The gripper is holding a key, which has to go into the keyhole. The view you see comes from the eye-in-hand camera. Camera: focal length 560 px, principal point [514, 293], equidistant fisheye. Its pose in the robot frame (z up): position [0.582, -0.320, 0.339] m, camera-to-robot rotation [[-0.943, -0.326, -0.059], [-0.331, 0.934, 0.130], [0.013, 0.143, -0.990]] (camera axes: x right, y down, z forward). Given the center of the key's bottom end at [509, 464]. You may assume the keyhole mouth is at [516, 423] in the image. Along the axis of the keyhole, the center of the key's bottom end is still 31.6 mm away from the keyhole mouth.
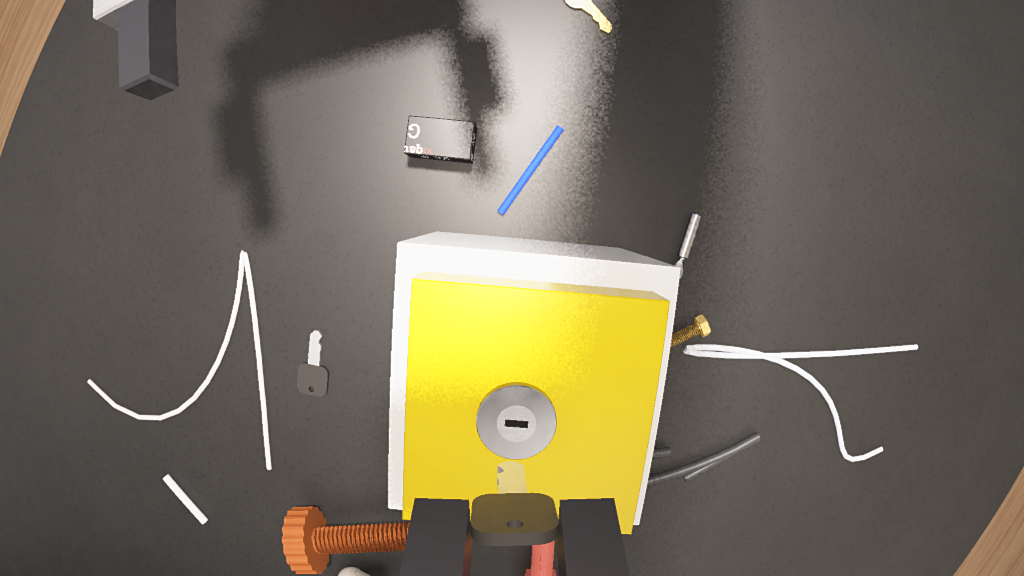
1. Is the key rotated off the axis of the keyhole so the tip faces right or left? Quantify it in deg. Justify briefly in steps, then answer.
Tip at [509, 464]
30 mm back along its center line: [513, 511]
If it were straight, that would be at [510, 515]
The difference has a component of 3.1 px right
At about 3.95 px/mm, that's 3.1 / 3.95 = 0.8 mm
Its rear end leans asin(0.8 / 30) = 2° that way, so its tip points left
=> Left, 2°

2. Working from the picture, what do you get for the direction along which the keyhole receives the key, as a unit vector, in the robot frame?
[0.00, 0.00, -1.00]

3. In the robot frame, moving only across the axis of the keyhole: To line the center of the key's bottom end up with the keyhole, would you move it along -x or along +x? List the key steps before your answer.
Move right ≈ 2.6 mm, along [-0.94, -0.35, 0.00]
Move farther from the camera ≈ -1.0 mm, along [-0.35, 0.94, 0.00]
x: 2.6 × -0.94 + -1.0 × -0.35 = -2.1 mm
=> -x

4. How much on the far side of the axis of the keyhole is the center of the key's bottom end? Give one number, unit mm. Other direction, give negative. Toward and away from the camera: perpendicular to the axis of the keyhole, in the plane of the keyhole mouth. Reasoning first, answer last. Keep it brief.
Tip at [509, 464], keyhole at [516, 423]
Gap along the axis ≈ 31.6 mm
Pushed straight in, it lands at [509, 426]
Its miss has a component of 2.6 px farther from the camera
Scale that way ≈ 2.59 px/mm
Offset = 2.6 / 2.59 = 1.0 mm
=> 1.0

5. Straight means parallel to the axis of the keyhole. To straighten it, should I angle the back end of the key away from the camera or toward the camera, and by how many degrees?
Away from the camera, 2 degrees

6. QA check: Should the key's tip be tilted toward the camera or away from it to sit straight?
The tip should be tilted 2° toward the camera.

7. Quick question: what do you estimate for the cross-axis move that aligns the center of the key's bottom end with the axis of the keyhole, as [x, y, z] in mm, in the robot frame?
[-2.0, -1.8, 0.0]

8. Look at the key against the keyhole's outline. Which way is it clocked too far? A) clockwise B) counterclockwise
B

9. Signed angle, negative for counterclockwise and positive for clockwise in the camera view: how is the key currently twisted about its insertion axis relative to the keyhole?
-5°

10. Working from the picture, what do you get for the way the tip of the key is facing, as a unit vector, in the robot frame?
[0.01, 0.04, -1.00]

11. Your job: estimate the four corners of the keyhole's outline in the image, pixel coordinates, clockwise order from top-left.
[505, 419], [528, 421], [527, 428], [504, 426]

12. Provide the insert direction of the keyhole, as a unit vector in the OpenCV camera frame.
[-0.01, -0.14, 0.99]

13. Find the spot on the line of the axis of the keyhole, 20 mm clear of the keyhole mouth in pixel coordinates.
[517, 446]

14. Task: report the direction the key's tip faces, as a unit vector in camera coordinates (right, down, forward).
[-0.04, -0.11, 0.99]

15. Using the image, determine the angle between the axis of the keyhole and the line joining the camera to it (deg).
22°
